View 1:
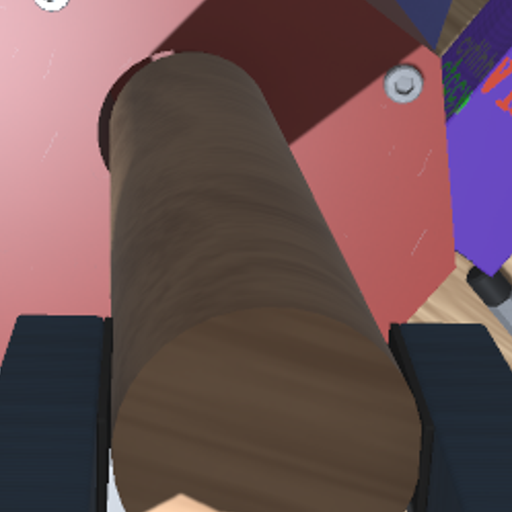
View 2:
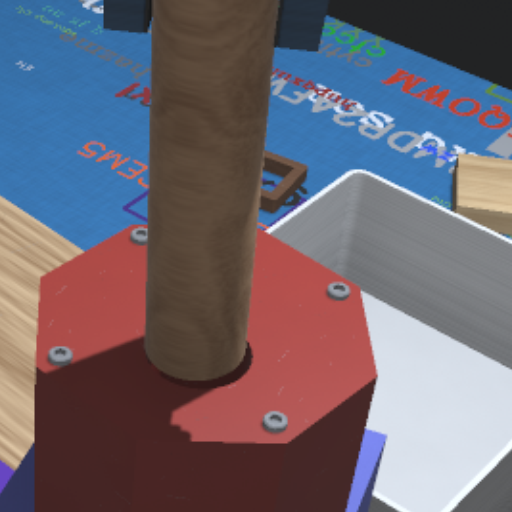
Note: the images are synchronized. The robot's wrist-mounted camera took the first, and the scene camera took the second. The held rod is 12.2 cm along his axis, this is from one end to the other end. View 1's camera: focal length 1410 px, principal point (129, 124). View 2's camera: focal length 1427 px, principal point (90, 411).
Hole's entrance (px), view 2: (198, 352)
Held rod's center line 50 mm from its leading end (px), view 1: (211, 216)
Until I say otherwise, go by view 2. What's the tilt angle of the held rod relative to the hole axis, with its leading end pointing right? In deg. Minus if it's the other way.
2
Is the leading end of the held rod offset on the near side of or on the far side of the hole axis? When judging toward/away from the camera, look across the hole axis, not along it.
Near side
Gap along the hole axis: 4.0 mm
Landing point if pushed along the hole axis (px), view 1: (190, 124)
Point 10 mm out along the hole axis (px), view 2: (201, 325)
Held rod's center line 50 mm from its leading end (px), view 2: (203, 206)
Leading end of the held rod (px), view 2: (195, 344)
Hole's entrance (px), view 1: (183, 132)
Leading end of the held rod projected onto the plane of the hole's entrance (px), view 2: (194, 355)
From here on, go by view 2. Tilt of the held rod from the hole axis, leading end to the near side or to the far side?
Far side
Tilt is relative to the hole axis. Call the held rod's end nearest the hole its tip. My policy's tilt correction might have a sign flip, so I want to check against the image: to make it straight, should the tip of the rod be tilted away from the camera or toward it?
The tip should be tilted toward the camera.
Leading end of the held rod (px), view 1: (190, 131)
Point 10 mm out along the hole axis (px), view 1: (184, 150)
